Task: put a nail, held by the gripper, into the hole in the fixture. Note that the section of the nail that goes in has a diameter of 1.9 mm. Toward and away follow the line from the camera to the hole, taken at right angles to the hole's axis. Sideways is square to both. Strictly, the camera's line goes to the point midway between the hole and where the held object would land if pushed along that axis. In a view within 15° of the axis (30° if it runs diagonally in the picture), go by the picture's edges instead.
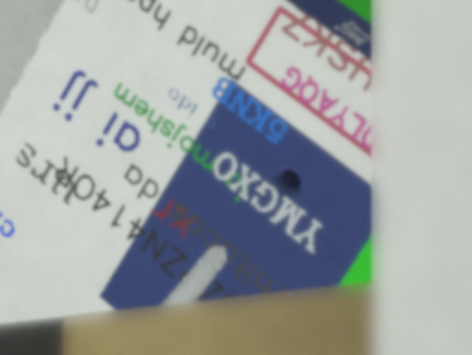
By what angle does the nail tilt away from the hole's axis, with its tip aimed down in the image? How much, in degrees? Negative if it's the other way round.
-6
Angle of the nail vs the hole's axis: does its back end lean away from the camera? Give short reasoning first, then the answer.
Tip at (222, 248)
10 mm back along its center line: (197, 279)
If it were straight, that would be at (178, 275)
The difference has a component of 14.3 px toward the camera
At about 9.93 px/mm, that's 14.3 / 9.93 = 1.4 mm
Its back end leans asin(1.4 / 10) = 8° that way, so its tip points away from the camera
Final answer: no
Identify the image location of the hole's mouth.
(288, 181)
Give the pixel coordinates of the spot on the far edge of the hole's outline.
(279, 187)
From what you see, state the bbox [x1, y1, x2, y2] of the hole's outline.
[277, 169, 299, 193]
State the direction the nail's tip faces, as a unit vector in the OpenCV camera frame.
[0.29, -0.03, 0.96]
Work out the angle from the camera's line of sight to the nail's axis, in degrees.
20
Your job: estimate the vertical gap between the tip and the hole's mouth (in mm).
18.3
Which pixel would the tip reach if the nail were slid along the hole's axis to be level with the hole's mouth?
(291, 206)
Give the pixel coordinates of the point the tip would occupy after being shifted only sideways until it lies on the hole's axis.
(219, 220)
